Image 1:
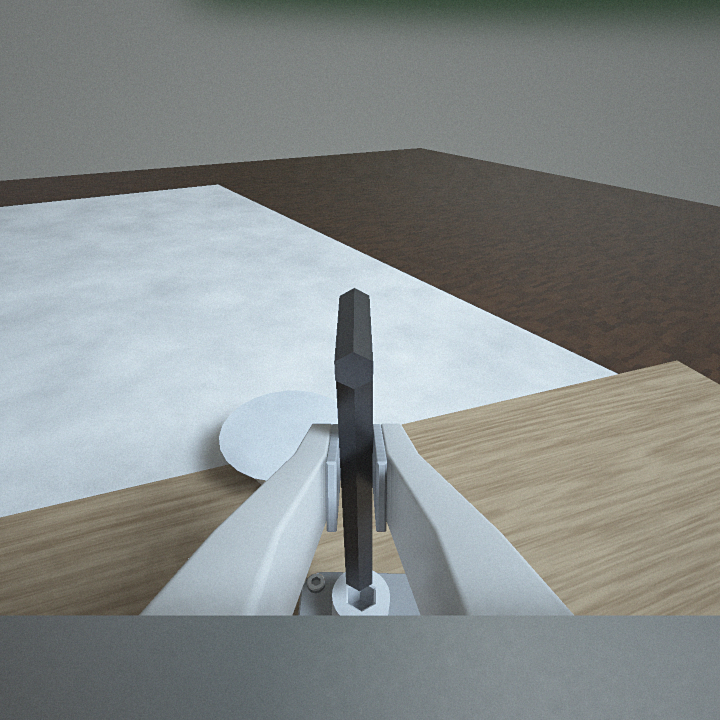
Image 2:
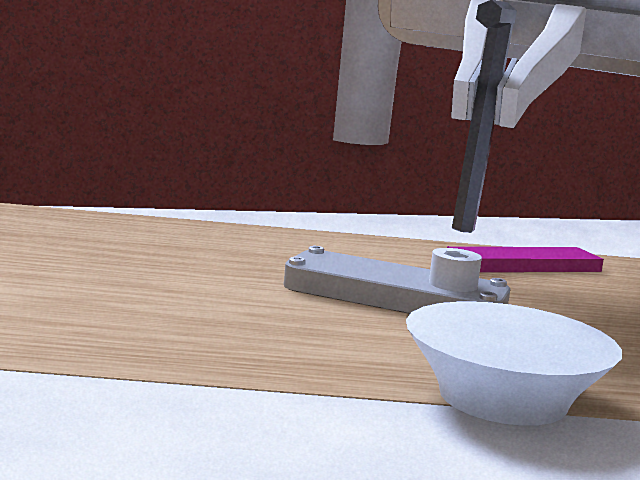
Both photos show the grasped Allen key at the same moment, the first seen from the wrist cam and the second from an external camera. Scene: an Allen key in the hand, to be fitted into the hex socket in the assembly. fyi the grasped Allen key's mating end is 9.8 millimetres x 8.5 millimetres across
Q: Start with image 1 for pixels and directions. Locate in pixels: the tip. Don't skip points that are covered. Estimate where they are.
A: (359, 577)

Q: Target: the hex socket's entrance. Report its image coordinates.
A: (361, 594)

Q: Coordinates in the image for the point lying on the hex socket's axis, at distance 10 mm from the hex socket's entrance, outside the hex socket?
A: (362, 577)

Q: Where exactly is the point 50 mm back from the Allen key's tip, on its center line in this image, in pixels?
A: (356, 467)

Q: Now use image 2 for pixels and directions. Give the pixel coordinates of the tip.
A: (462, 230)

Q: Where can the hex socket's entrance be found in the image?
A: (457, 254)

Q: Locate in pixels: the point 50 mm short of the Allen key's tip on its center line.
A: (485, 106)

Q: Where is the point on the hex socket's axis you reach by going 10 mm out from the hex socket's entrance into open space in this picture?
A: (460, 230)

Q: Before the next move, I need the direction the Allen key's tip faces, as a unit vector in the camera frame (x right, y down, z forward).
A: [-0.14, 0.96, 0.26]

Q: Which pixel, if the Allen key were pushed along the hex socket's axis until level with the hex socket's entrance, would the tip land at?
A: (459, 254)

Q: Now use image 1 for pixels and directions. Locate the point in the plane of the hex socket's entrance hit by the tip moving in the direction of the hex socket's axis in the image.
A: (358, 595)

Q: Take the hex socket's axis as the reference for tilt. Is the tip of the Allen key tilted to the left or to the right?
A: The tip is tilted to the right.

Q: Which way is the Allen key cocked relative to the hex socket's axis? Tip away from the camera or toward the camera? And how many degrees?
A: 0°
